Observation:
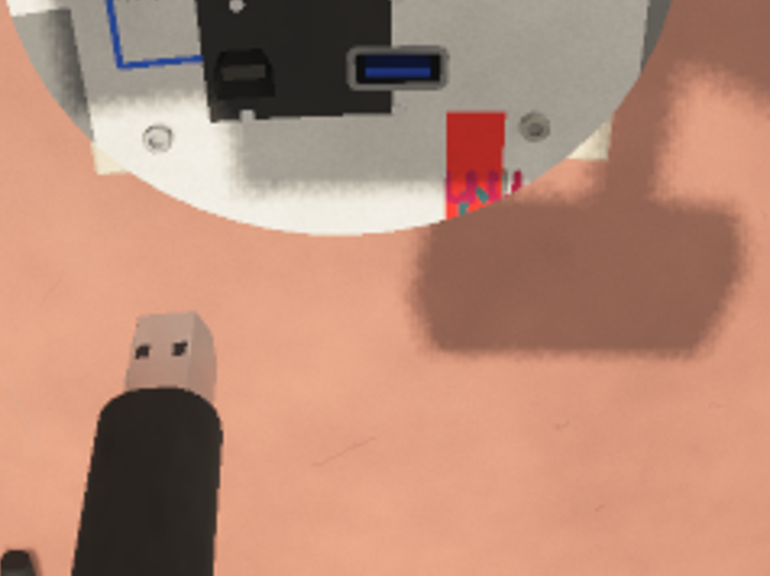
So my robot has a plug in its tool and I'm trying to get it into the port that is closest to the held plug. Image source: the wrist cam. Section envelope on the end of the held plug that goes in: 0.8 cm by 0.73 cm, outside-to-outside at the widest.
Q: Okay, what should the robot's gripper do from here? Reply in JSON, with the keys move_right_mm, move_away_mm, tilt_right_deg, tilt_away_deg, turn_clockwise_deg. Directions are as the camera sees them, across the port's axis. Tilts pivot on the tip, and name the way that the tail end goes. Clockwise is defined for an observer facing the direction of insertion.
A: {"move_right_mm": 0.6, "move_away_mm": -3.7, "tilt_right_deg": -3, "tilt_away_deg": -4, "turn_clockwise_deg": 0}
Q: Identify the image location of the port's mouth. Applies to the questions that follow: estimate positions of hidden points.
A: (243, 74)
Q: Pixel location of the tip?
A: (173, 339)
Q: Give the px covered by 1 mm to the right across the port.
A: 6.8
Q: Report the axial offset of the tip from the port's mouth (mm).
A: 62.3
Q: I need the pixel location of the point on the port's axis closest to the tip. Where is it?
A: (185, 311)
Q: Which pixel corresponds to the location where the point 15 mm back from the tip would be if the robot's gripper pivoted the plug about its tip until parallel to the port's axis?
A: (151, 441)
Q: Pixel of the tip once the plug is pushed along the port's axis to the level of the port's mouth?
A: (233, 95)
